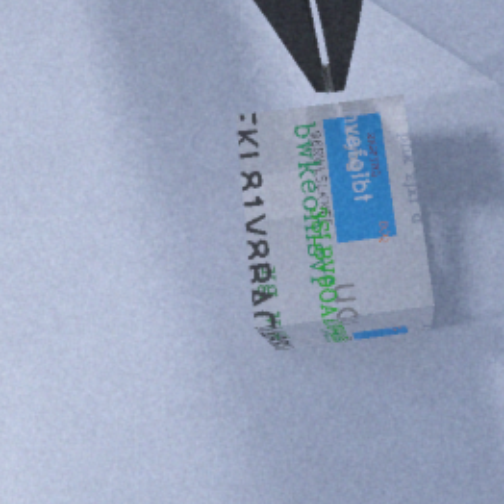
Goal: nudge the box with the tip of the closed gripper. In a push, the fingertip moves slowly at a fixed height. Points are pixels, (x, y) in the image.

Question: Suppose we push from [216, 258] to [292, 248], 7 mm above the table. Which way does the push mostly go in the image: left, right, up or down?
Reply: right

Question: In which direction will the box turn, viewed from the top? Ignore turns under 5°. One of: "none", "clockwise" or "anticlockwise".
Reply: none
